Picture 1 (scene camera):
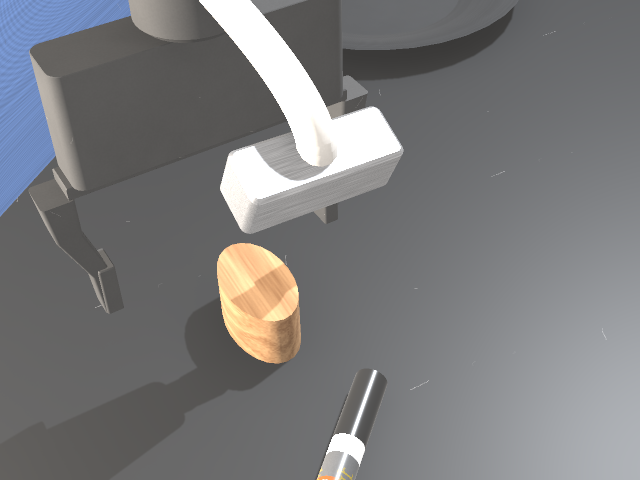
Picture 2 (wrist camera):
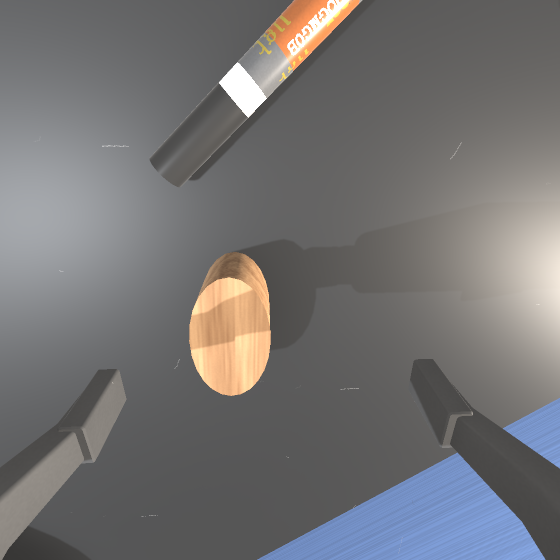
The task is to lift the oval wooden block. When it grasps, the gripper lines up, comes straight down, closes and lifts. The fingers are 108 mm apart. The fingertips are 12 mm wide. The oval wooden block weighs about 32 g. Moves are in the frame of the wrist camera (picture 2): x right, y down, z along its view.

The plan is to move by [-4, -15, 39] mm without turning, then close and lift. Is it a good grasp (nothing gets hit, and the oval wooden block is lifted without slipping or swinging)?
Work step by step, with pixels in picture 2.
Open fingertips: [151, 328] and [371, 322]
Their height above the table: 15 mm
Way in: clear.
The fingers overlap it by 16 mm from their tips.
Width at the pads: 35 mm
Once gripped, the pads press on it head-on.
Weight: about 32 g
Center of mass: [233, 323], 3 mm horizontally from the middle of where it's gripped
The pads can hold that.
Answer: Yes.
